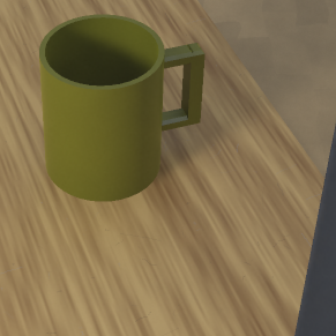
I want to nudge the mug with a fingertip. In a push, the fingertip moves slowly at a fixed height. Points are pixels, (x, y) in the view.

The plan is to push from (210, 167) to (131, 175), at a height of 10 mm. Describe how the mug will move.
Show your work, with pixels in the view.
In the view, it goes mostly left.
The center of mass is at (111, 113). Projected to the push's height, it's at (111, 146).
The push's line passes below the center of mass.
Pushing left, below the center of mass, turns it clockwise.
Answer: It slides, and turns clockwise by about 30° (seen from above).
